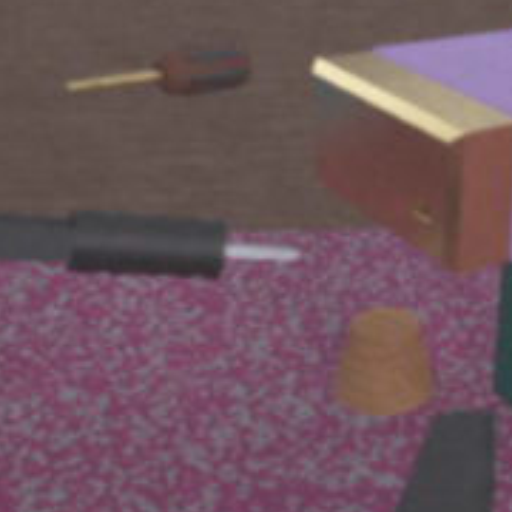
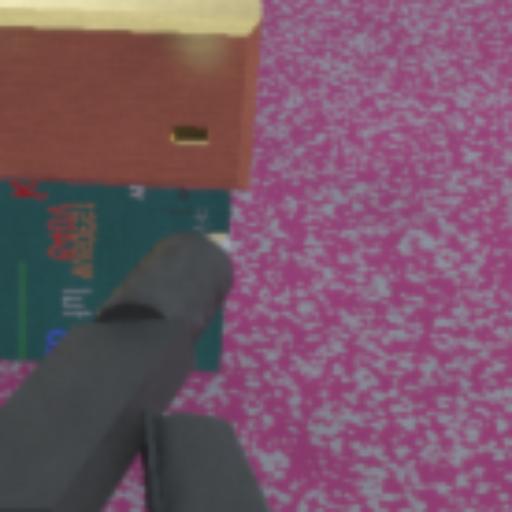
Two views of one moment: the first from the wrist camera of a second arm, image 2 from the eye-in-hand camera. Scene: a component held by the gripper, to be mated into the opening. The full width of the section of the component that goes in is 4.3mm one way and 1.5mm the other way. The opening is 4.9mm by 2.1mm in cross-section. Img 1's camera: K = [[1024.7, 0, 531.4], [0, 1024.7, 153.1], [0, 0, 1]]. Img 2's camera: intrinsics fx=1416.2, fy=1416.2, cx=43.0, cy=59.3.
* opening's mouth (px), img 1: [421, 211]
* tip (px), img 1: [296, 253]
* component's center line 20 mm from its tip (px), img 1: [167, 246]
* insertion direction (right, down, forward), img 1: [0.76, -0.18, 0.63]
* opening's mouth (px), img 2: [190, 134]
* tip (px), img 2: [215, 238]
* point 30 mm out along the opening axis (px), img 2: [191, 250]
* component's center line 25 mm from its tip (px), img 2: [158, 312]
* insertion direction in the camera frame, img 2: [0.09, -0.42, 0.90]
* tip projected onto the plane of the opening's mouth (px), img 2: [211, 137]
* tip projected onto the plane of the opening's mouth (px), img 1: [430, 218]
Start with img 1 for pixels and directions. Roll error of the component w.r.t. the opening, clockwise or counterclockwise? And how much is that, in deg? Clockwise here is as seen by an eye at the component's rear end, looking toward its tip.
Unclear from this view: probably between 10° clockwise and 19° counterclockwise. A closer look or another angle would help.
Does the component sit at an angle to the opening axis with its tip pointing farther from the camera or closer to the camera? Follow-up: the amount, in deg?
8° closer
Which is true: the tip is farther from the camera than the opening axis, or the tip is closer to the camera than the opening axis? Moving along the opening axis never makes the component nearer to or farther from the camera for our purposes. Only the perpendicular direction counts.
closer
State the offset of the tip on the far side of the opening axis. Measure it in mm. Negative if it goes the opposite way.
-2.4
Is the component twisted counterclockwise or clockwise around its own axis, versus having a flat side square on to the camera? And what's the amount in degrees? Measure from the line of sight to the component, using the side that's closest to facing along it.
Can't tell exactly from this view: probably between 16° clockwise and 33° counterclockwise. I'd look again from closer, or from another side.
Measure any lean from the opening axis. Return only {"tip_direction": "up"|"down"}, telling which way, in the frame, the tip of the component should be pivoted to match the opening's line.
{"tip_direction": "up"}
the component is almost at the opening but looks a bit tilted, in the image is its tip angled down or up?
its tip is angled down.
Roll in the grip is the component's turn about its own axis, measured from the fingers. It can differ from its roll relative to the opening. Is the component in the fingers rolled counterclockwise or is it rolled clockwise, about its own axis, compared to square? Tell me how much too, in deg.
Unclear from this view: somewhere between 1° clockwise and 29° counterclockwise. A closer look or another angle would help.
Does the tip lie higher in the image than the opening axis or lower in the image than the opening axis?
lower
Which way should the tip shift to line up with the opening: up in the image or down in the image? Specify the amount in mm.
1.7 mm up
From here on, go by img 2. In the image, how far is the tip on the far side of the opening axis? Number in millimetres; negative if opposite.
0.5
